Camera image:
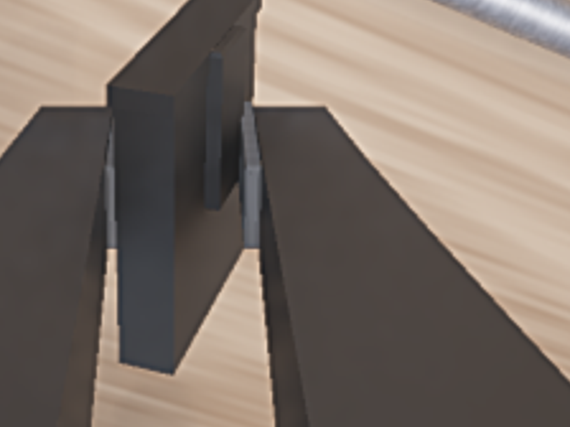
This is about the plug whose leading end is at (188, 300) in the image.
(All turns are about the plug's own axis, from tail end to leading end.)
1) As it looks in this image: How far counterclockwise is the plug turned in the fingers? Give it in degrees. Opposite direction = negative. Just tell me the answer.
-20
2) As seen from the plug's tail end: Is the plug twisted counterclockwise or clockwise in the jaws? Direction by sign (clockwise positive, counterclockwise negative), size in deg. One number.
+20
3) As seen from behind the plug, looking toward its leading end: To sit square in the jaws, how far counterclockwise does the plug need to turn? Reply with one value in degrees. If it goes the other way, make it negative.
+20
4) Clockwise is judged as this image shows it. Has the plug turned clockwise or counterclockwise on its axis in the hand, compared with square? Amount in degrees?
20 degrees clockwise
